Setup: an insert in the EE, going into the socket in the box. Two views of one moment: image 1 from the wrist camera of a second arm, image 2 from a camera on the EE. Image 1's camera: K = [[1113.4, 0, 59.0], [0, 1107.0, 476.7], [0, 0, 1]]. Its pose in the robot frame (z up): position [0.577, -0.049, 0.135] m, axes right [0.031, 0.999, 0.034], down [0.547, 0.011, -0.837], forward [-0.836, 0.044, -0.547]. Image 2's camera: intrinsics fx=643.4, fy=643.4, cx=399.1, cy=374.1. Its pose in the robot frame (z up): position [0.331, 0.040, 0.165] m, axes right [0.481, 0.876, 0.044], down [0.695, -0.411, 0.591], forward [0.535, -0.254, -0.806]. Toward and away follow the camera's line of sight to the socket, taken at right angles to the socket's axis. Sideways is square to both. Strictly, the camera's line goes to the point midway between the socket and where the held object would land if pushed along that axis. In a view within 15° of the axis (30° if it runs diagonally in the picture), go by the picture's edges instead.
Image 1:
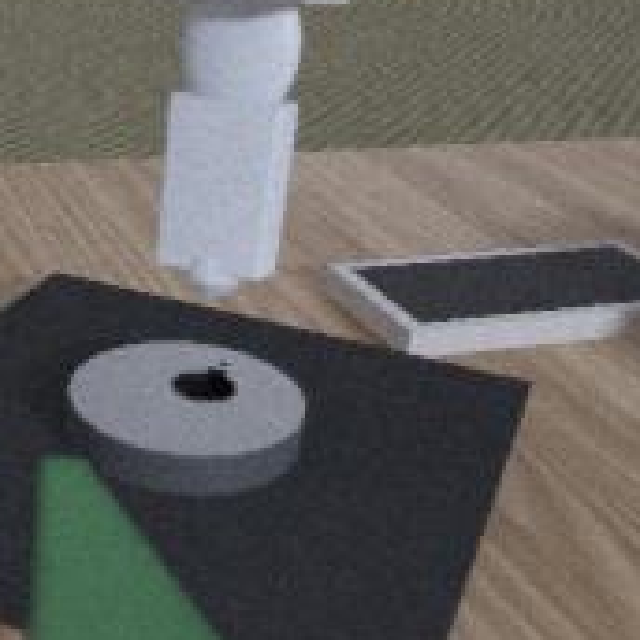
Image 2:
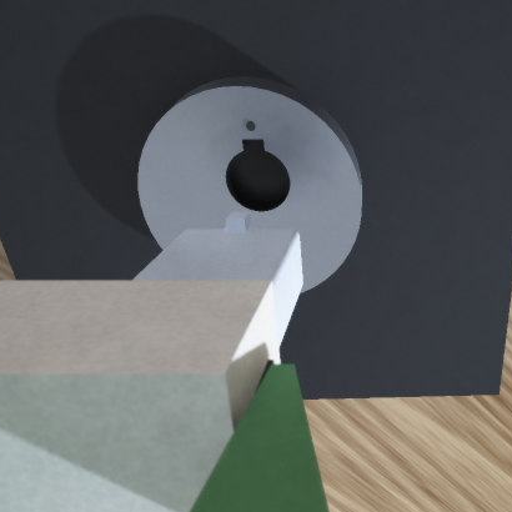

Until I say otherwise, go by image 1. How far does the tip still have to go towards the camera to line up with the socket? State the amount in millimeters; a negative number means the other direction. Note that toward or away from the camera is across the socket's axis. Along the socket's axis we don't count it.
-5.6
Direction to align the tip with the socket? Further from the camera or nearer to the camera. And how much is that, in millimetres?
Further, 5.6 mm
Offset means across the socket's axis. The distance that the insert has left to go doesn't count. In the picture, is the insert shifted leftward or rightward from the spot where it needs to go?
It's shifted leftward.
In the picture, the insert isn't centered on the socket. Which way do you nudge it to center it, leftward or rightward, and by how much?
Rightward, 0.8 mm
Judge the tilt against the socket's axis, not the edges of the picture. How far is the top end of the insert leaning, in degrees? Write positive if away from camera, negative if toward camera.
+8°
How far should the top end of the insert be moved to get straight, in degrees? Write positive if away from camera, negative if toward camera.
-8°
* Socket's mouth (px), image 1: (204, 386)
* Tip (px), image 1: (211, 292)
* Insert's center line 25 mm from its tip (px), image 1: (226, 167)
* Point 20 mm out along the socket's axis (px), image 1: (214, 302)
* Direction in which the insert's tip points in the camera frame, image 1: [-0.06, 0.90, 0.42]
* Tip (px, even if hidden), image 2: (249, 250)
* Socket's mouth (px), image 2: (258, 181)
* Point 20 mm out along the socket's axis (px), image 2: (244, 215)
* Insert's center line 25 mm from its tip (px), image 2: (219, 296)
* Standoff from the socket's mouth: 24.5 mm
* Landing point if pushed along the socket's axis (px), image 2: (265, 204)
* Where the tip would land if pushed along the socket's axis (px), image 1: (199, 397)
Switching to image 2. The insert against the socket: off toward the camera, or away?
away
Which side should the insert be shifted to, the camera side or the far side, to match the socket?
The camera side, 4.6 mm.
